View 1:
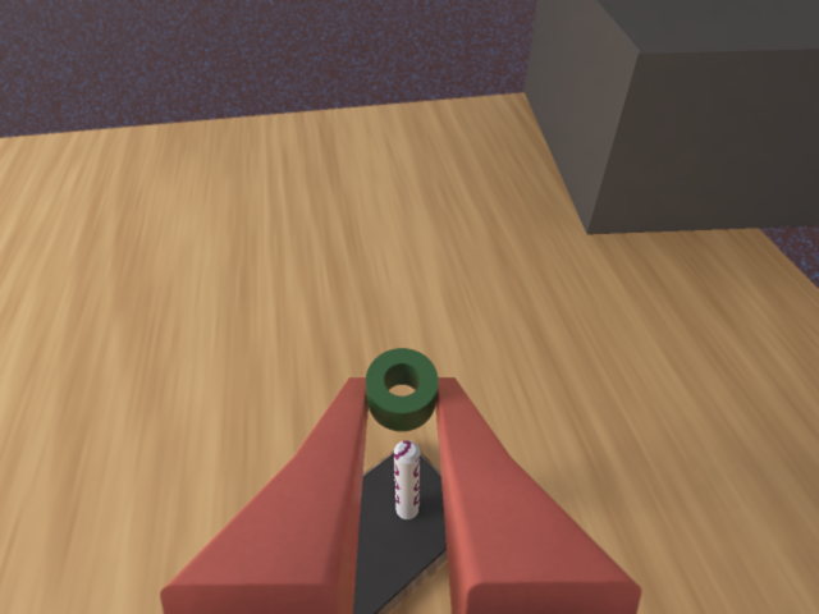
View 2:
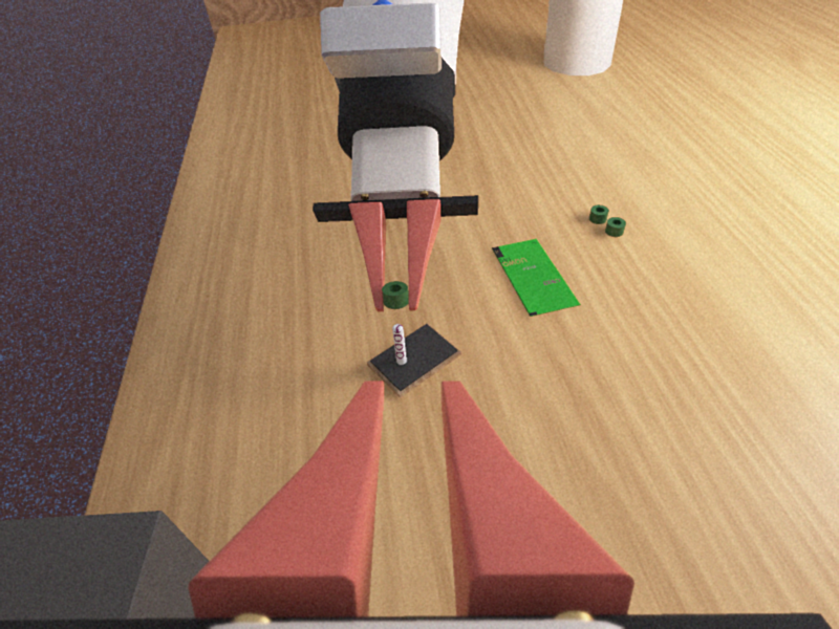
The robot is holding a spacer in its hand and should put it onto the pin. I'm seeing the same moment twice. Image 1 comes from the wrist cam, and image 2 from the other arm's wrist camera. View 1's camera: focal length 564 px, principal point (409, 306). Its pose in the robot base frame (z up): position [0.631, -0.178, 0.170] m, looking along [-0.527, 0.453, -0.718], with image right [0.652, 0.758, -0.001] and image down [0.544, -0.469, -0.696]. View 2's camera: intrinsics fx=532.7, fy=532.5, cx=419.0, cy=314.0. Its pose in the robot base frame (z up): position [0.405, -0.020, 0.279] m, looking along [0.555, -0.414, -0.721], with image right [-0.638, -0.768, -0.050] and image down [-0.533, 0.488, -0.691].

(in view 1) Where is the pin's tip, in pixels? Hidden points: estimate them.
(407, 449)

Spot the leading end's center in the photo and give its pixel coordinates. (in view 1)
(402, 400)

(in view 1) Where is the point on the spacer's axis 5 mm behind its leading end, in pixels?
(402, 389)

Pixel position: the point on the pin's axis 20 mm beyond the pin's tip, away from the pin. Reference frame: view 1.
(406, 400)

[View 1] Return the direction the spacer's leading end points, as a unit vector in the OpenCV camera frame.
[-0.01, 0.57, 0.82]

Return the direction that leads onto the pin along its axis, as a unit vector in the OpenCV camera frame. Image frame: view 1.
[0.00, 0.70, 0.72]

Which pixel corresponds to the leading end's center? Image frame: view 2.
(396, 302)

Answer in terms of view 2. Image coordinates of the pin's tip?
(397, 326)

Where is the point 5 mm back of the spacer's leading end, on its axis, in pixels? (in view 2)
(395, 294)

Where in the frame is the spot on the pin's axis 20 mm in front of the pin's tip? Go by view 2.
(394, 302)

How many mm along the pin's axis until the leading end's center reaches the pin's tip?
20.0 mm

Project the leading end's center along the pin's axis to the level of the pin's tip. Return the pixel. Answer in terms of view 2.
(399, 326)

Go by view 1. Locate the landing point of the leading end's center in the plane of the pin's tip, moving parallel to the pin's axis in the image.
(402, 449)

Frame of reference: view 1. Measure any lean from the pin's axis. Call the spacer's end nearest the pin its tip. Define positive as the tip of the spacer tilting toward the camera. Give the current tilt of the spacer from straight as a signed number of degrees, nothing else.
-9.3

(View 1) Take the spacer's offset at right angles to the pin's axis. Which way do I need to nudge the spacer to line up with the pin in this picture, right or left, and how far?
Right, 1.0 mm

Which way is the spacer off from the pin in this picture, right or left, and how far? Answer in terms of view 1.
Left, 1.0 mm
